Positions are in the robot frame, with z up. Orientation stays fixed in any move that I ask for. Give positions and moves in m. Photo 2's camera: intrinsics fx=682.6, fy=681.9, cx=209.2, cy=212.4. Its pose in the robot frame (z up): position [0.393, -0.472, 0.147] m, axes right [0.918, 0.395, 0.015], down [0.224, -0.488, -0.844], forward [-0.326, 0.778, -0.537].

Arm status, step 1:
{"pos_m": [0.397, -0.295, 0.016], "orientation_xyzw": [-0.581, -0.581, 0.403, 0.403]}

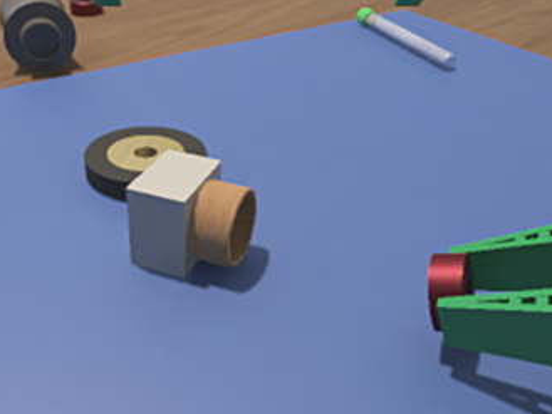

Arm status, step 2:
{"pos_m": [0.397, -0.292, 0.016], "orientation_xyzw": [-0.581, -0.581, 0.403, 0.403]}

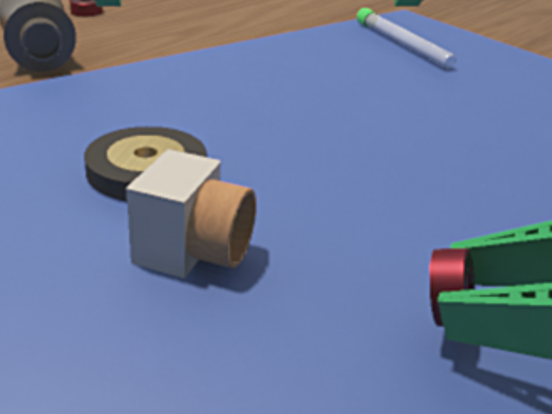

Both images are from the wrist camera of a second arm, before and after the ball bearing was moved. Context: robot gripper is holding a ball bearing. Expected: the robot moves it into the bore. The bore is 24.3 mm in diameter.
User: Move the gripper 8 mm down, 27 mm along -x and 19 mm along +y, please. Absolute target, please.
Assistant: [0.370, -0.273, 0.008]
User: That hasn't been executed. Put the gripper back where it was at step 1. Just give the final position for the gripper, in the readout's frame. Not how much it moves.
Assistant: [0.397, -0.295, 0.016]
